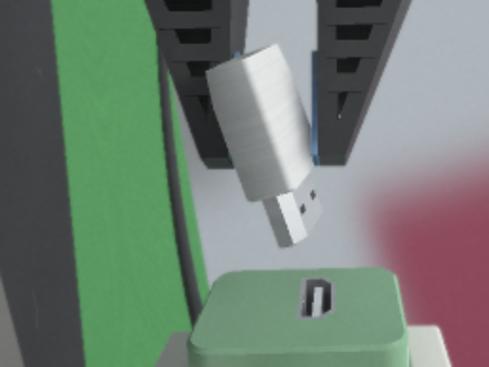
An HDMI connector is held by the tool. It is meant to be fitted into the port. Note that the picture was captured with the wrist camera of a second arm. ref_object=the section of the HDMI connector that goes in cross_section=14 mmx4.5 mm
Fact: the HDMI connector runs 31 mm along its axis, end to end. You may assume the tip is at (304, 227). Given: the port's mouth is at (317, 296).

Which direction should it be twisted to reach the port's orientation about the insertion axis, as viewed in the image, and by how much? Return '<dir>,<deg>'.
counterclockwise,14
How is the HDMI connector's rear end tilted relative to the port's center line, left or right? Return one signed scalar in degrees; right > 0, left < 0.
-18
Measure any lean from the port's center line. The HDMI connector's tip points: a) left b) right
b
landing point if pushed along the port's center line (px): (306, 297)
